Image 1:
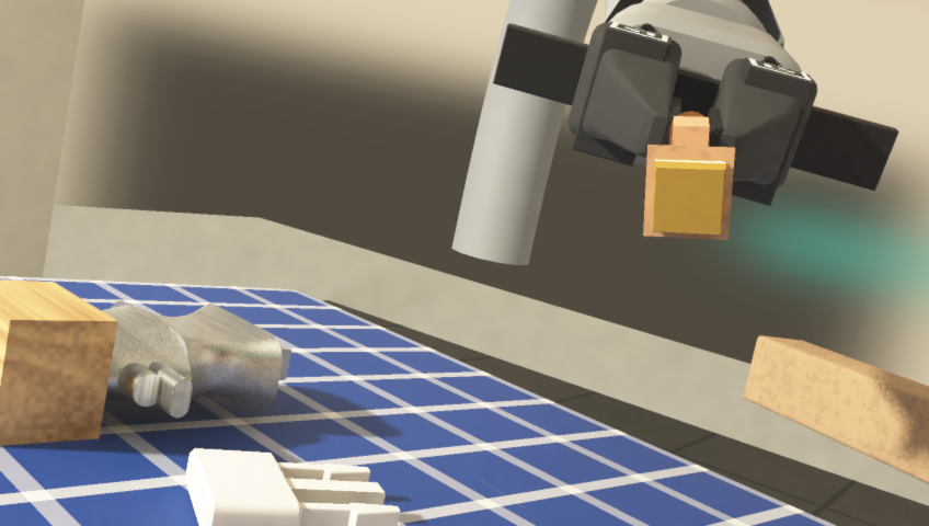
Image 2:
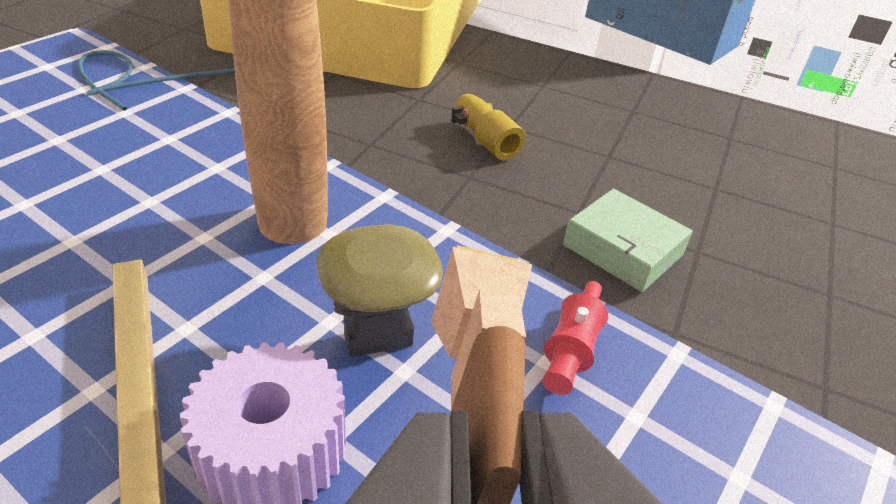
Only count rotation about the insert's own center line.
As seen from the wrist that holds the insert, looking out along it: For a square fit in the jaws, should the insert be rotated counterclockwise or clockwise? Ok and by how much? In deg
14.3° counterclockwise
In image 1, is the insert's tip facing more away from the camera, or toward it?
Toward
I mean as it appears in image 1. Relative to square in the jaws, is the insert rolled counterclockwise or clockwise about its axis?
Counterclockwise
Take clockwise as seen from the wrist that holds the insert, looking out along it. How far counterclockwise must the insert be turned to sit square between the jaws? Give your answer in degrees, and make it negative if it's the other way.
14.3
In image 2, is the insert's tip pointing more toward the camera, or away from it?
Away
